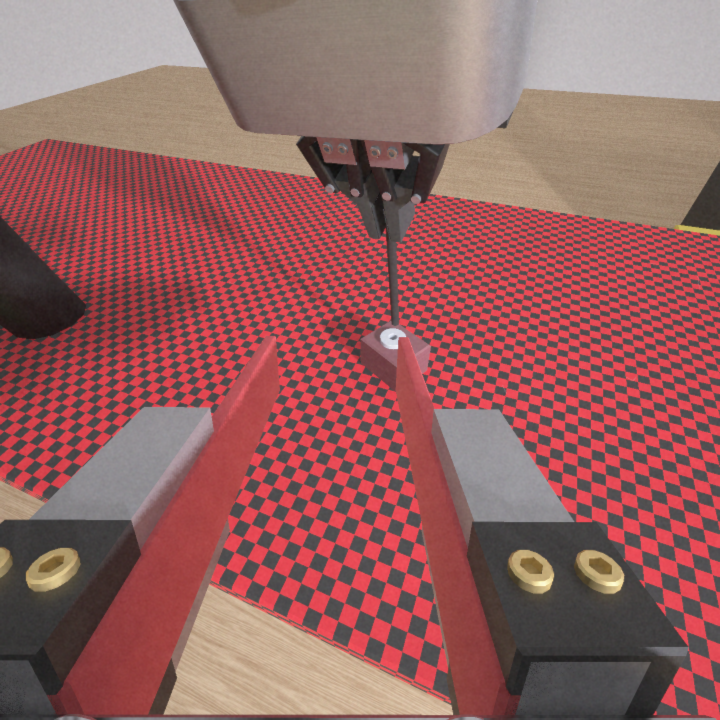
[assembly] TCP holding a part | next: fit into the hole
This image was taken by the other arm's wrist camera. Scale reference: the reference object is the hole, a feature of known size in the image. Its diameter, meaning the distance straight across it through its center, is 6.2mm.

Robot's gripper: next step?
Swing the part's top 5 deg to the right and 7 deg away from the viewer, pivoting on its tip. Shift the part 1.1 mm to the left and 4.0 mm toward the viewer. Then guide it straight in.
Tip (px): (395, 322)
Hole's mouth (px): (393, 336)
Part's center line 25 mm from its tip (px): (394, 298)
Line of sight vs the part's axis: 43 deg
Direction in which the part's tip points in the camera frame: [0.11, 0.60, 0.79]
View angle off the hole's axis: 47 deg
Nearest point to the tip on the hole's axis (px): (393, 326)
